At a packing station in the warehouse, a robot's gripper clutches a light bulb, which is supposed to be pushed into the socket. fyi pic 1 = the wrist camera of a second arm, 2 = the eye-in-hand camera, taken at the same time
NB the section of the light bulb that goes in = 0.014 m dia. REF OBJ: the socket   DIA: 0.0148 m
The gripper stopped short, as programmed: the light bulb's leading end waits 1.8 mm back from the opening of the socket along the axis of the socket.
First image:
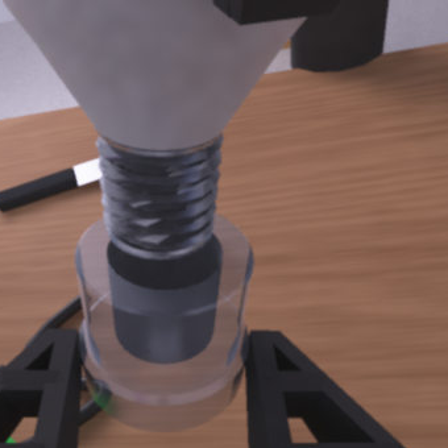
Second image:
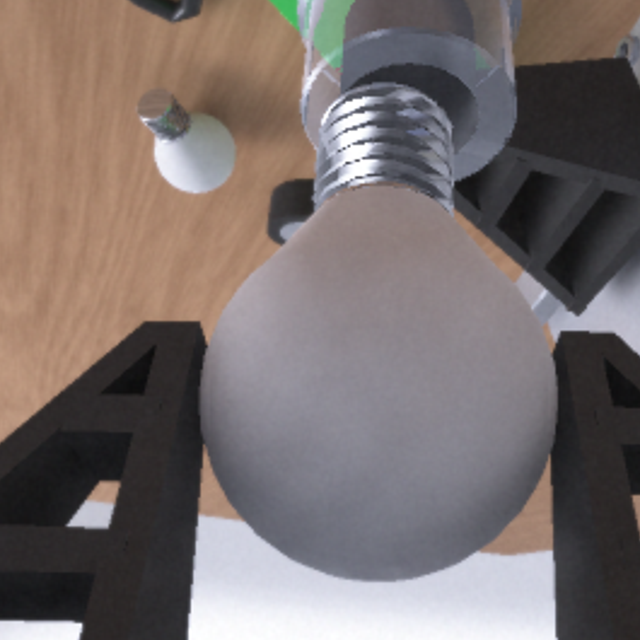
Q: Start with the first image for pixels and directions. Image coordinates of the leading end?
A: (159, 227)
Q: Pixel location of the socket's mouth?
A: (165, 250)
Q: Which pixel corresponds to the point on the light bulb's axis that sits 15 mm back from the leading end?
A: (159, 107)
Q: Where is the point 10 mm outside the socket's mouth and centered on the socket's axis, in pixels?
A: (165, 178)
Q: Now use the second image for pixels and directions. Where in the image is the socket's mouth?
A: (408, 119)
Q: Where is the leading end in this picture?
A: (385, 130)
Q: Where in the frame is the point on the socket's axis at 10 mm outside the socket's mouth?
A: (408, 190)
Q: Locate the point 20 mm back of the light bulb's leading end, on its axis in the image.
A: (381, 287)
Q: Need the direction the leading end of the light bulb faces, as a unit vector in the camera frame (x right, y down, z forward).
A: [0.02, -0.83, 0.55]
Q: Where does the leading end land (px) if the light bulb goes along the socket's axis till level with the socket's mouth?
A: (385, 118)
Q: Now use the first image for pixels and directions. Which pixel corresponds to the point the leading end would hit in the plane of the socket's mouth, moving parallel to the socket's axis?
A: (159, 239)
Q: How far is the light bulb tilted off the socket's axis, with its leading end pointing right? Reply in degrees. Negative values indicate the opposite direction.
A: 0
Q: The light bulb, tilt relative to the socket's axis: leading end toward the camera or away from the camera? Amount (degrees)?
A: 0 degrees
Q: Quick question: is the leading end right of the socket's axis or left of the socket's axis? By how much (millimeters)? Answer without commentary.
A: 1 mm left
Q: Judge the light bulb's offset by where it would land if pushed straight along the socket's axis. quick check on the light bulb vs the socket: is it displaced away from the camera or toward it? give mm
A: away from the camera, 2 mm
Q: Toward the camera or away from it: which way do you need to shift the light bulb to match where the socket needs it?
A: Toward
